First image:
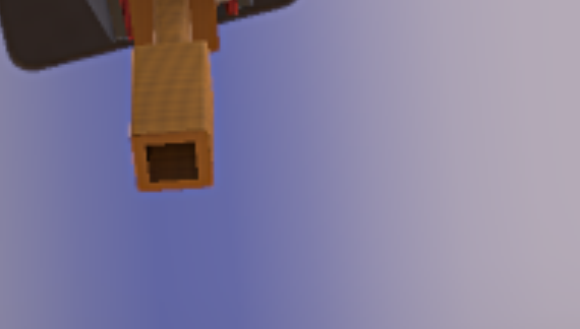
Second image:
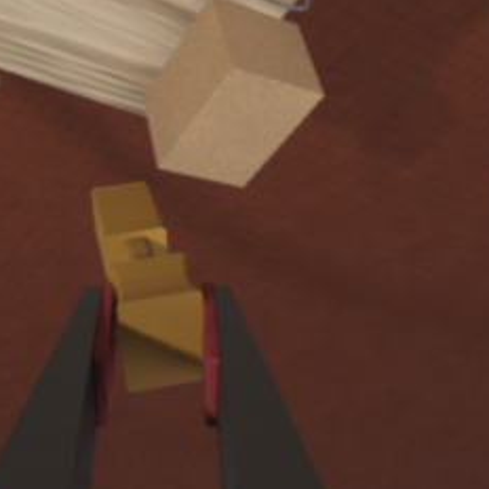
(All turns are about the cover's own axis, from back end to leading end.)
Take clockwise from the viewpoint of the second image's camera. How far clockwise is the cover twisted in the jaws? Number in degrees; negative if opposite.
-3.9

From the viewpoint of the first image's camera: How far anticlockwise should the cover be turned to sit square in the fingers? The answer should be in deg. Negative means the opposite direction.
3.9

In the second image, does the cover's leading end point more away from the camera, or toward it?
Away
